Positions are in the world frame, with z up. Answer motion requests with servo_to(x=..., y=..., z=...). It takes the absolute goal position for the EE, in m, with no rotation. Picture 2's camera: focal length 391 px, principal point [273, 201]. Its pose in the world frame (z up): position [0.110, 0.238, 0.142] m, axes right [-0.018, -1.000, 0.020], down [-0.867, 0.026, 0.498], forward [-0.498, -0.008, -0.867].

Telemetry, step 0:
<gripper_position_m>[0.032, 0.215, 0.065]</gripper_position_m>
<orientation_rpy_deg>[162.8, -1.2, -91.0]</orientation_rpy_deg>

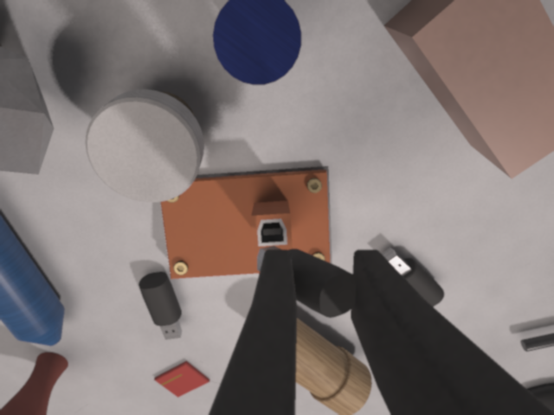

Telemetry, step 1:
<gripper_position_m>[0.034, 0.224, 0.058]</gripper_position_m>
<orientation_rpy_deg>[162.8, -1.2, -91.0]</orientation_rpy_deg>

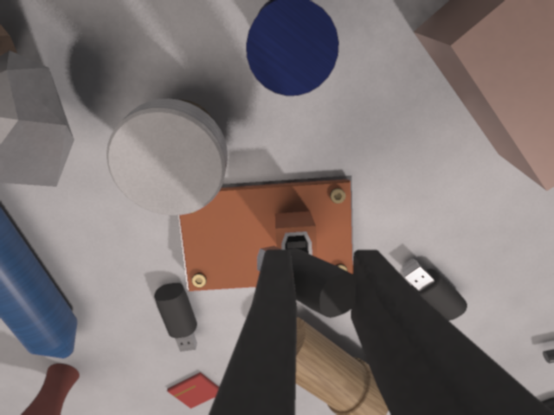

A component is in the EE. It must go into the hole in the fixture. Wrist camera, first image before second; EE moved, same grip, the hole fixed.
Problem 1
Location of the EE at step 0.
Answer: [0.032, 0.215, 0.065]
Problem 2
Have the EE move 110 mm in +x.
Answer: servo_to(x=0.144, y=0.224, z=0.058)
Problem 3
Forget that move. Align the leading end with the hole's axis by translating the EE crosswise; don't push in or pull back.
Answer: servo_to(x=0.036, y=0.214, z=0.058)
